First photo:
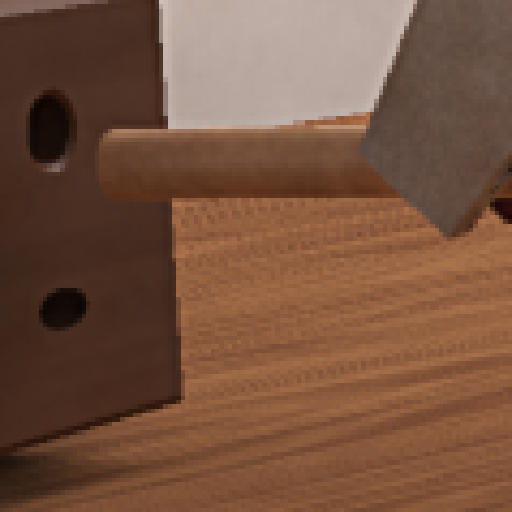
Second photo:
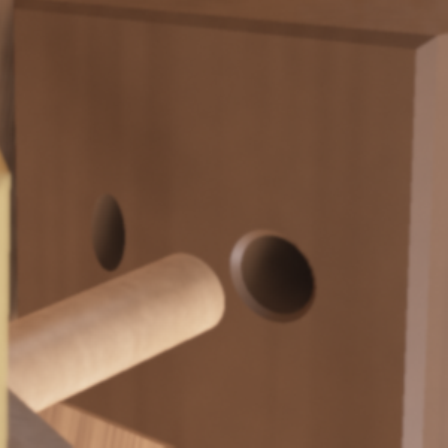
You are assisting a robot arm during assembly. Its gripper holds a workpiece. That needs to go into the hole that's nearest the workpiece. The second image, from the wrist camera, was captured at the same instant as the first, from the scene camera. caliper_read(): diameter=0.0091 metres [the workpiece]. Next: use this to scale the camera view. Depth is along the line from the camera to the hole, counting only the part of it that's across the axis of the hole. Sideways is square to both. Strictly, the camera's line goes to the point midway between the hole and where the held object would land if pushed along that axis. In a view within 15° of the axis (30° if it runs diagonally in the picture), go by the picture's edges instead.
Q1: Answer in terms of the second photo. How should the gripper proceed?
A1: Swing the workpiece's rear end 2.5 degrees up in the image, pivoting on its tip. Shift the workpiece 2 mm down in the image and 4 mm toward the camera. Then push it straight in.
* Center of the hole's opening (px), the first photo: (52, 130)
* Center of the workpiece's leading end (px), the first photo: (115, 164)
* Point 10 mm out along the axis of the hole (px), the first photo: (113, 131)
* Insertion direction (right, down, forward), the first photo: [-0.78, -0.03, 0.63]
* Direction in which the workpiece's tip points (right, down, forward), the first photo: [-0.80, -0.01, 0.60]
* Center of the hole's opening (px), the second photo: (272, 276)
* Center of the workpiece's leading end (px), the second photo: (189, 291)
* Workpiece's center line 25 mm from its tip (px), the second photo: (43, 357)
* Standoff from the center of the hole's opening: 9 mm
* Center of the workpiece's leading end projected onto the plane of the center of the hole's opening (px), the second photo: (237, 273)
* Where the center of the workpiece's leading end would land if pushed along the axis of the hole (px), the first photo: (58, 163)
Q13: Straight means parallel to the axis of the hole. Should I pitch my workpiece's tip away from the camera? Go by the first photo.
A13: Yes.
